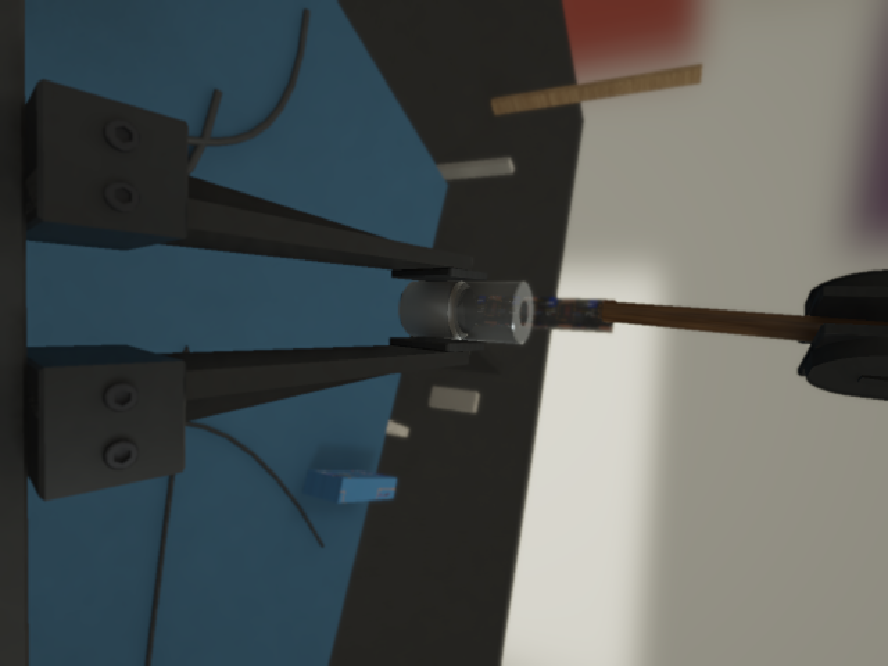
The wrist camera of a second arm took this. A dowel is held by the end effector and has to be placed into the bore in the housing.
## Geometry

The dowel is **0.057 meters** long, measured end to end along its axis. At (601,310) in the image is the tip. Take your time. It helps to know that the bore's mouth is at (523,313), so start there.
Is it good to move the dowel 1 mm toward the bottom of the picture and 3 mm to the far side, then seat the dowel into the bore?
No. Tilt the dowel's tail end 3° toward the top of the picture and 2° to the far side, pivoting on its tip. Then make that move, and guide it straight in.
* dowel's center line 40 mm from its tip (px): (795,327)
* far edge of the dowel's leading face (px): (603,311)
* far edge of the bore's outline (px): (528,313)
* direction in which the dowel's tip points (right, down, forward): [-0.86, -0.11, 0.51]
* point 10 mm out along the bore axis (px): (559,314)
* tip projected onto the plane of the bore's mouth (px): (521,308)
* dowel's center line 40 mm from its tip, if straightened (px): (795,318)
